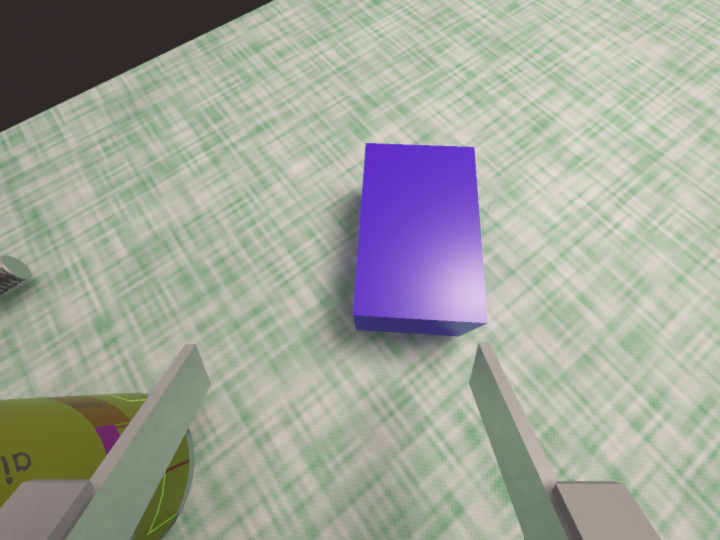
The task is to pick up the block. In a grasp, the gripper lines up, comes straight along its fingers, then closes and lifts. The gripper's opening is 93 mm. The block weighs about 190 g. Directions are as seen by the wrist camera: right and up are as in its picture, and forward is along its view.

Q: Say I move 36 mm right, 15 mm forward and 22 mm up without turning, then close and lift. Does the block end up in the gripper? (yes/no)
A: no
